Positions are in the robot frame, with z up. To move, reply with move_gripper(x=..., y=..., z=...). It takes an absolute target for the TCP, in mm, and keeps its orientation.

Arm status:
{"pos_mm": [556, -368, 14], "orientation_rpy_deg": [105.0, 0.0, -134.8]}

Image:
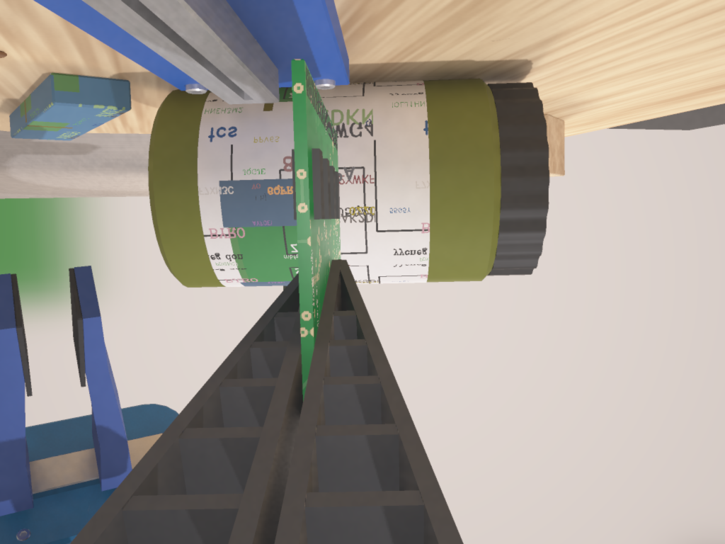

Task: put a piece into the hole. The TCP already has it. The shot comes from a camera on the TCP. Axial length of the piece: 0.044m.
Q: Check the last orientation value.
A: [105.0, 0.0, -134.8]
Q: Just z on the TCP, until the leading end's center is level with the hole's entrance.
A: move_gripper(x=556, y=-368, z=8)
